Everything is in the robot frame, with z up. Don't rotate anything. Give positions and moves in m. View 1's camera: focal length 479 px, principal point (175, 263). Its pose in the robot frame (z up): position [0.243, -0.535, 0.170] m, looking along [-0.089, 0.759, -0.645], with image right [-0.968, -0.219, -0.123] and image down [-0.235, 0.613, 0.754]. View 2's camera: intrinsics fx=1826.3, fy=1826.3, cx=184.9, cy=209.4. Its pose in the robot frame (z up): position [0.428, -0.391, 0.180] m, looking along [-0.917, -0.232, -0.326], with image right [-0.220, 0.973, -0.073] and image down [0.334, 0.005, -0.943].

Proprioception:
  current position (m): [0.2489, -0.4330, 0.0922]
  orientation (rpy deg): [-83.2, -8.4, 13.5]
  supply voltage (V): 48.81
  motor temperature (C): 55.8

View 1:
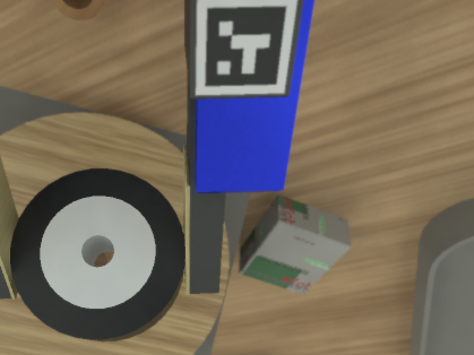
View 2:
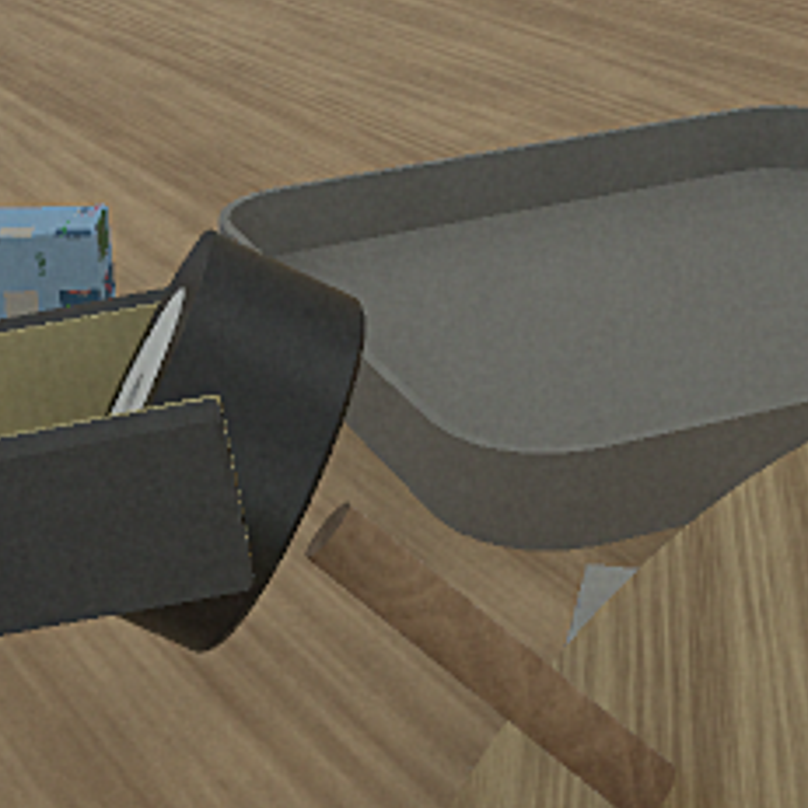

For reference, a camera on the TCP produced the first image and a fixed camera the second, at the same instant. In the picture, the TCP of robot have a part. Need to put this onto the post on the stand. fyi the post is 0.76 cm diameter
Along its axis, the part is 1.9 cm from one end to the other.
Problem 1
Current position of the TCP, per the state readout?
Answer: [0.2489, -0.4330, 0.0922]
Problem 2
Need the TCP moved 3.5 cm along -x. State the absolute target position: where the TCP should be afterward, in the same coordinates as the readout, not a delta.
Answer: [0.2139, -0.4330, 0.0922]
